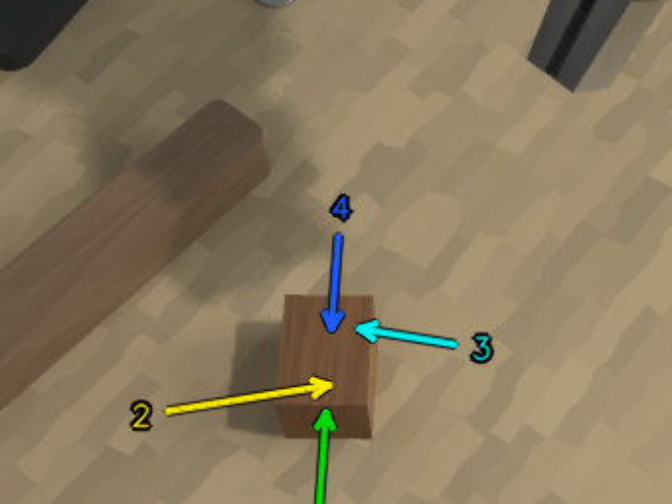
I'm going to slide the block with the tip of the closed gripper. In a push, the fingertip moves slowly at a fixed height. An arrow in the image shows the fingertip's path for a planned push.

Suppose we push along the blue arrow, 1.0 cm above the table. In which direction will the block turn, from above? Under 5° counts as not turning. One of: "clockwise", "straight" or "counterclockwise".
straight
